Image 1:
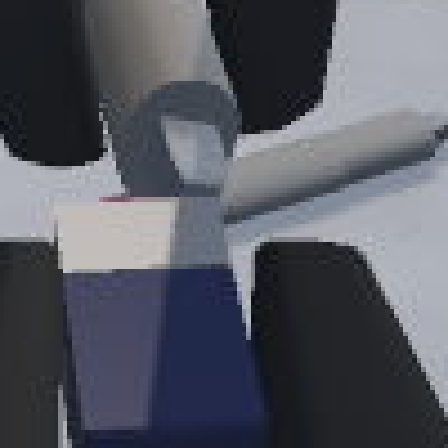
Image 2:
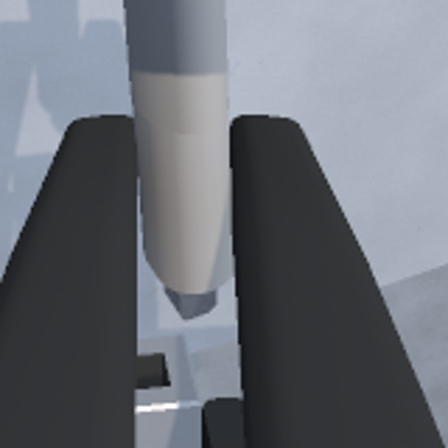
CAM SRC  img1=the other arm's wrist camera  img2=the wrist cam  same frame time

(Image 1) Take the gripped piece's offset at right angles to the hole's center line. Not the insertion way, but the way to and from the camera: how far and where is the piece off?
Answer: 1.2 mm too far from the camera
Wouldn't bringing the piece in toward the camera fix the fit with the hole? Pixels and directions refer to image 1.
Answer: Yes
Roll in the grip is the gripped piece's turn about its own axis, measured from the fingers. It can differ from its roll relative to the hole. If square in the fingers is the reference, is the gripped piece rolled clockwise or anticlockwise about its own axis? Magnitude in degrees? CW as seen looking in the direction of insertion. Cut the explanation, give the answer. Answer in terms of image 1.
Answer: Anticlockwise, 24 degrees
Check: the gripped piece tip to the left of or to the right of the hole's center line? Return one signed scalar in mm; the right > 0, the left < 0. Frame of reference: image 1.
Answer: 4.8
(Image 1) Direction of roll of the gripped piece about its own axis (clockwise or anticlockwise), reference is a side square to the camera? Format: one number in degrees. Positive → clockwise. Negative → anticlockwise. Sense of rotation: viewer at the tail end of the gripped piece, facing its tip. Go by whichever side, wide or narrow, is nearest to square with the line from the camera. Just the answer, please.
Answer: -31
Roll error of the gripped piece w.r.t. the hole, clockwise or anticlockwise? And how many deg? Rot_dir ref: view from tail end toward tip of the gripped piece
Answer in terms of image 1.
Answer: Anticlockwise, 16 degrees
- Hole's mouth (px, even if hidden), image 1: [134, 264]
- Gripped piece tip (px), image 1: [196, 199]
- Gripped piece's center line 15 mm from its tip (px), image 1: [161, 87]
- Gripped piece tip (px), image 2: [191, 309]
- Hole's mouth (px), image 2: [144, 371]
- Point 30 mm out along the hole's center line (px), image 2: [142, 145]
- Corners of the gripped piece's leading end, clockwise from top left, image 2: [175, 305], [197, 297], [207, 313], [185, 321]
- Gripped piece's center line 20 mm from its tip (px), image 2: [182, 157]
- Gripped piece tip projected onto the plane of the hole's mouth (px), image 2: [190, 363]
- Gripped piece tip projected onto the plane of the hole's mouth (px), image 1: [211, 265]
